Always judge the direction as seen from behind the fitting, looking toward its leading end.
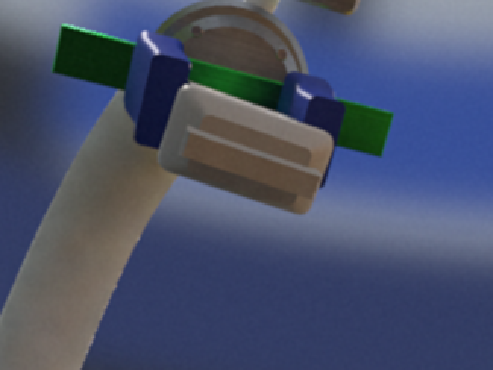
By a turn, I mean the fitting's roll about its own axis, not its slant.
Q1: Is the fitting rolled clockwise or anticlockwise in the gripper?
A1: Anticlockwise
